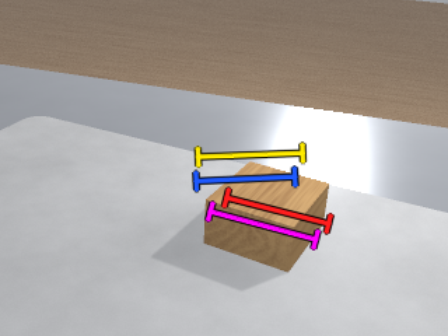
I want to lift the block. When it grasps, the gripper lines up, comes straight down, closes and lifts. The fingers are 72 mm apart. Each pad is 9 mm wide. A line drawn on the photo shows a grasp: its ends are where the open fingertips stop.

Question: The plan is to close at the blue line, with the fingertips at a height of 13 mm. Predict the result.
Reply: The fingers miss it, and close on air.
